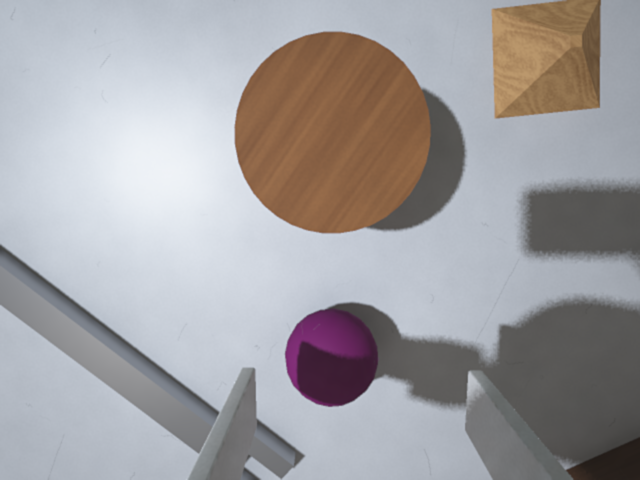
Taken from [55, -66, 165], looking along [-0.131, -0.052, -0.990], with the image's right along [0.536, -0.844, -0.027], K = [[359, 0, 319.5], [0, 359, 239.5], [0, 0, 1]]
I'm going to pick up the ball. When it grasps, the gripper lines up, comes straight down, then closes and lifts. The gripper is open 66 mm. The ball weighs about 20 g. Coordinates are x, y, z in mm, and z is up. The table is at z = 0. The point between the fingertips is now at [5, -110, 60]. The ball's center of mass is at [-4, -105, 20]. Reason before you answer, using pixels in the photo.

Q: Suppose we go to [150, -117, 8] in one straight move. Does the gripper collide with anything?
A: Path of the gripper's tip: [360, 398] to [561, 57]
Height above the table: 60 mm to 8 mm
After 54 mm, a finger hits the cylinder at [338, 230].
Answer: Yes
